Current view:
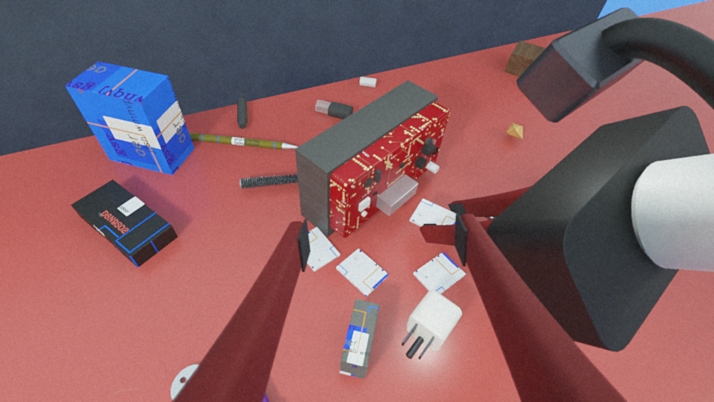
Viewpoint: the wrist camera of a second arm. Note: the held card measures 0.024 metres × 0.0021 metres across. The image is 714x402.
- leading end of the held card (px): (416, 209)
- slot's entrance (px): (404, 199)
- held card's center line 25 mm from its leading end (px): (445, 223)
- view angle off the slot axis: 71 degrees
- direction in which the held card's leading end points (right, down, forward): [-0.86, -0.42, 0.29]
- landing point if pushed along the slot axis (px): (403, 200)
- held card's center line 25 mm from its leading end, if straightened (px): (442, 228)

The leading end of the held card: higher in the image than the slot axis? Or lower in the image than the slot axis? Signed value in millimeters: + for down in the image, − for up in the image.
0.9

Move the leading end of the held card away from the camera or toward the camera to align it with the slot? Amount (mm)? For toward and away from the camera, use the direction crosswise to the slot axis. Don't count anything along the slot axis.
Can't tell exactly from this view: probably between 10.0 mm toward and 1.0 mm away. I'd look again from closer, or from another side.

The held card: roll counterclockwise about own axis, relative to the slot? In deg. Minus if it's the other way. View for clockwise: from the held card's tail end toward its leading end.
2

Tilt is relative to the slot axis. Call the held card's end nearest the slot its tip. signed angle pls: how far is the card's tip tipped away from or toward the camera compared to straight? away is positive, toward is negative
-8°

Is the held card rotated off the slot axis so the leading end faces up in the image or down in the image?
down
